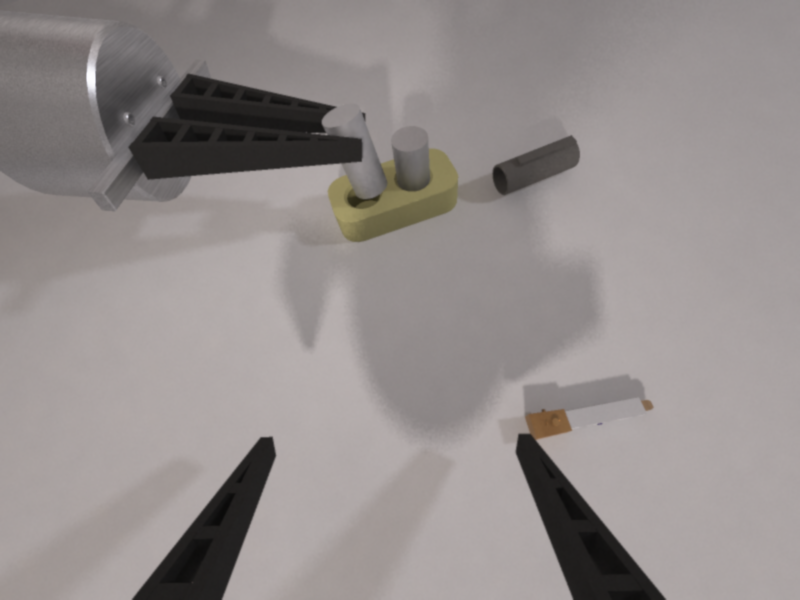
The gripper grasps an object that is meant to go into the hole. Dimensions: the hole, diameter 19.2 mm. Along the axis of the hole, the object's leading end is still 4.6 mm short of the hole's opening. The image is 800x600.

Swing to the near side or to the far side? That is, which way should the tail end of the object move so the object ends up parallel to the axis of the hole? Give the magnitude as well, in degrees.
near side, 10°
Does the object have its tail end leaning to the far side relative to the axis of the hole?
yes
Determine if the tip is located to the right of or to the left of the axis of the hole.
right
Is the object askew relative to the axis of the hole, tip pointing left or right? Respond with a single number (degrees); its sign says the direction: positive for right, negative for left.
8
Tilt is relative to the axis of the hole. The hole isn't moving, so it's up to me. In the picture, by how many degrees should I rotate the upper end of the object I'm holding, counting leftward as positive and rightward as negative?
-8°
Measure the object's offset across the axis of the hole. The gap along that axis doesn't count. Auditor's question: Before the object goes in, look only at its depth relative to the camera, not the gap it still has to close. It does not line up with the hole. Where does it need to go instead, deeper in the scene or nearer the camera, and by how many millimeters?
Deeper in the scene, 1.3 mm
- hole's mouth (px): [363, 194]
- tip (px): [371, 187]
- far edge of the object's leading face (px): [368, 177]
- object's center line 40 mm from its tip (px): [341, 117]
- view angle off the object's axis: 57°
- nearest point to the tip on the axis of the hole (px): [361, 188]
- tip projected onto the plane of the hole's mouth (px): [372, 193]
